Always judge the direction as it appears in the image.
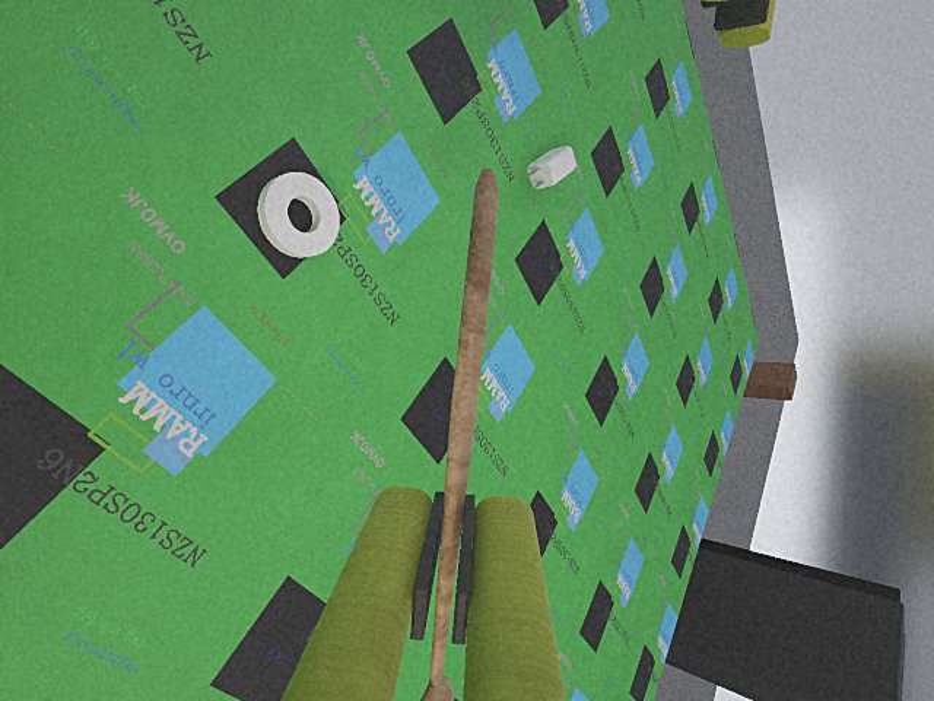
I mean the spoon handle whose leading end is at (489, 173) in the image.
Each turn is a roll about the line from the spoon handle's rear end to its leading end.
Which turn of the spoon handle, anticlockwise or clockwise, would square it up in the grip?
Clockwise
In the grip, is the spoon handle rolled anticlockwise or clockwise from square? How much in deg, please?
Anticlockwise, 19°
